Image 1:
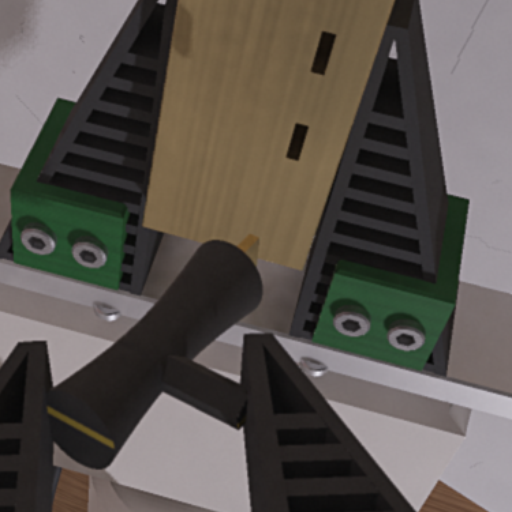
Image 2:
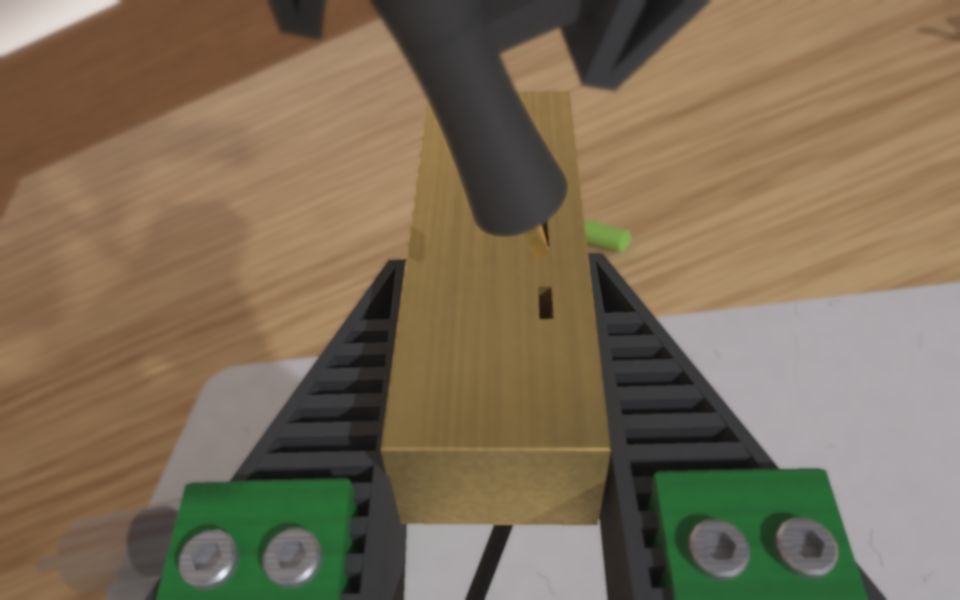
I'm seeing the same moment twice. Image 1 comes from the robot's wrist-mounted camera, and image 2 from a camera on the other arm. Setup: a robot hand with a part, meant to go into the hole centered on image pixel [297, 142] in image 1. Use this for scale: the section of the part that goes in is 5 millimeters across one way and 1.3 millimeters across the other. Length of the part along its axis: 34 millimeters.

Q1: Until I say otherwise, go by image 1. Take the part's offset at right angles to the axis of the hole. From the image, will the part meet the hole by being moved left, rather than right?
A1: No
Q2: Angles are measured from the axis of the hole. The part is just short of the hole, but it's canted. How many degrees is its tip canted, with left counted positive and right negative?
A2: -20°
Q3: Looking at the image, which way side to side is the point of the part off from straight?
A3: Right
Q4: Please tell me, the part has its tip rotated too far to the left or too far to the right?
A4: Too far to the right.
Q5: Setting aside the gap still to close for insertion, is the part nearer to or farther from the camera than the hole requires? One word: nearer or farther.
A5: farther
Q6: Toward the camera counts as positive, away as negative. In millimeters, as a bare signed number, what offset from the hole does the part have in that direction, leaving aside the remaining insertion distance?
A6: -5.7
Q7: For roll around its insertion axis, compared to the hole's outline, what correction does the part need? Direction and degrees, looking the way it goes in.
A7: Clockwise 8°
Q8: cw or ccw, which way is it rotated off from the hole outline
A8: ccw
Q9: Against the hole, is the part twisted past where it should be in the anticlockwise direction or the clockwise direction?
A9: anticlockwise
